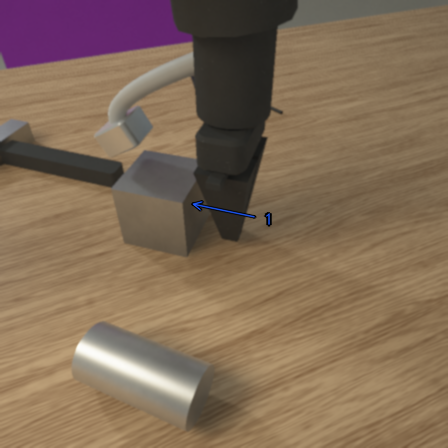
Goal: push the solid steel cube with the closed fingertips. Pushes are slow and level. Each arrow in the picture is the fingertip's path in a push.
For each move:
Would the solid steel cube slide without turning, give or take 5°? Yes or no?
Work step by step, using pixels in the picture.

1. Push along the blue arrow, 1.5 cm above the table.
Center of mass: (165, 202)
Path: (254, 216) to (193, 204)
Looking along the push, its line passes 2.4 cm right of the center of mass.
Pushing on the right turns it counterclockwise.
Answer: No
